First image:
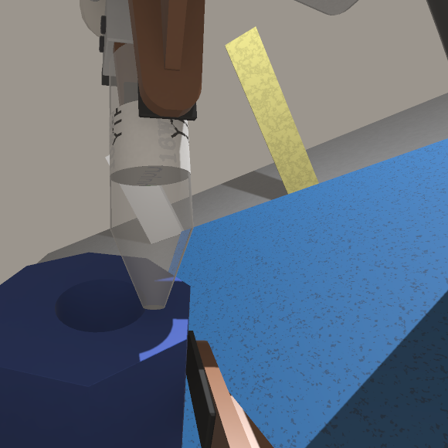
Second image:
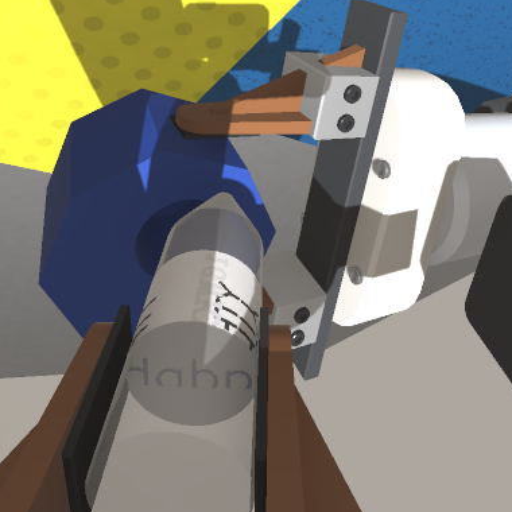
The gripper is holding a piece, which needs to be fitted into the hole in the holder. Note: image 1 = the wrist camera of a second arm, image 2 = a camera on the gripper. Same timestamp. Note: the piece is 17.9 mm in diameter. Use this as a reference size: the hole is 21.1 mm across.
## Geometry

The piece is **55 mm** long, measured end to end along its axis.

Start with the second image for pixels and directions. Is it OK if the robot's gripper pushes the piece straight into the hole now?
No. Tilt the piece's tail end 20.1° right and 8.9° away from the camera, pivoting on its tip. Shift the piece 11.1 mm left and 7.5 mm away from the camera. Then guide it straight in.
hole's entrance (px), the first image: (101, 301)
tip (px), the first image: (153, 307)
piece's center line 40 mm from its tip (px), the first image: (148, 125)
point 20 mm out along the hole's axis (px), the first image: (99, 218)
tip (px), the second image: (223, 201)
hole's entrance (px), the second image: (183, 240)
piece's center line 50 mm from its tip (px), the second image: (179, 441)
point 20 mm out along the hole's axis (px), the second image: (205, 309)
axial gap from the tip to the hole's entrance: 2.9 mm
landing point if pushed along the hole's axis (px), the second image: (220, 193)
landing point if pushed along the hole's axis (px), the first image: (153, 319)
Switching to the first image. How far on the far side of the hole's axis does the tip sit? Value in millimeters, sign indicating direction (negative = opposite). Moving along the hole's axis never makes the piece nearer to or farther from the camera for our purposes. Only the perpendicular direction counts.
-6.9
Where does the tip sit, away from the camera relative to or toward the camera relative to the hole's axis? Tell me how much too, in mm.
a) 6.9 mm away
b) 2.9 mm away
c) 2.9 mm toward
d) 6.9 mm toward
d
